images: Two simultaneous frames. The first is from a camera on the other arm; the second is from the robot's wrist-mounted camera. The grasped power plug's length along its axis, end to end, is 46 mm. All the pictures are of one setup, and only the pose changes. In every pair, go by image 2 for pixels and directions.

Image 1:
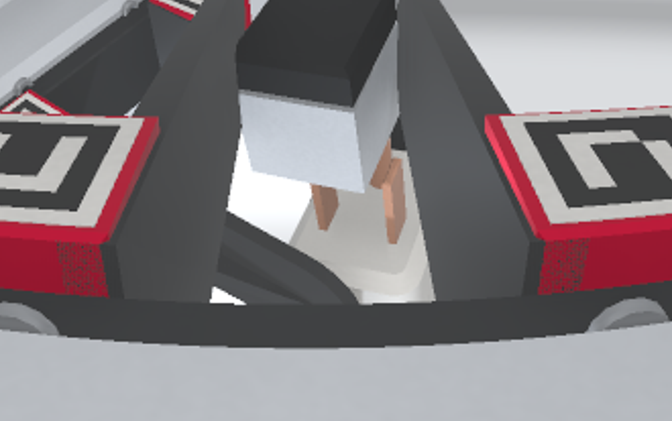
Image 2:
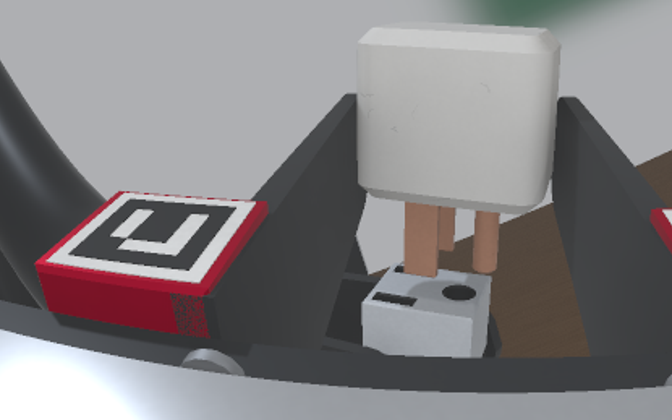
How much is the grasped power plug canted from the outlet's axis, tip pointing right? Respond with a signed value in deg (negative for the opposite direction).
0

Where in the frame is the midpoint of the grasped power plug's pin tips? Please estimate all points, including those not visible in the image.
[454, 265]

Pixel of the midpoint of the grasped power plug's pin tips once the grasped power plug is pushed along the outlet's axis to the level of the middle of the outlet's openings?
[454, 282]

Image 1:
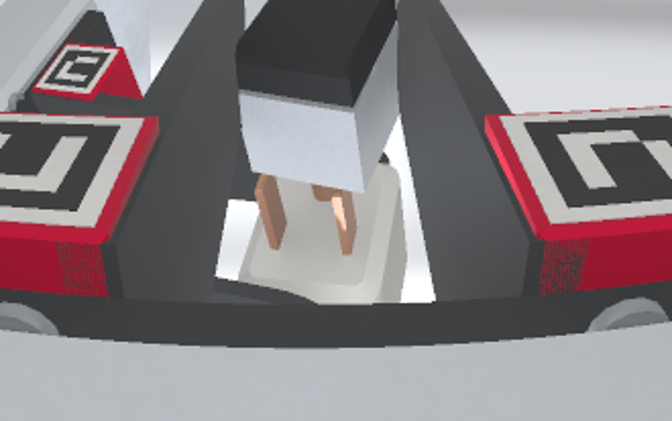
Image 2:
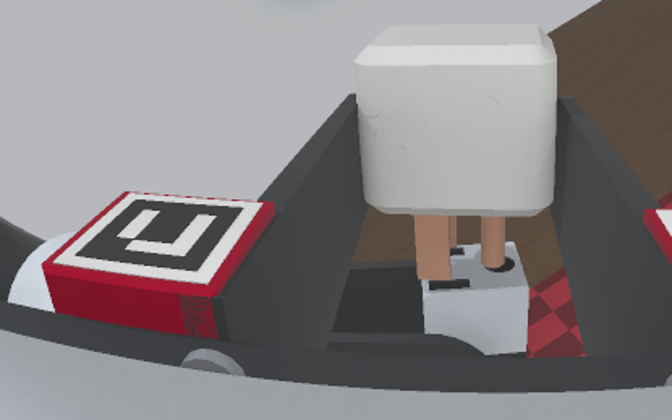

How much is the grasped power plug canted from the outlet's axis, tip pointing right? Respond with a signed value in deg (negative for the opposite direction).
0

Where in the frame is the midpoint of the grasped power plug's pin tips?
[463, 263]

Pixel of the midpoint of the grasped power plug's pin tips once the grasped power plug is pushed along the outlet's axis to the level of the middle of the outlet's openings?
[463, 276]
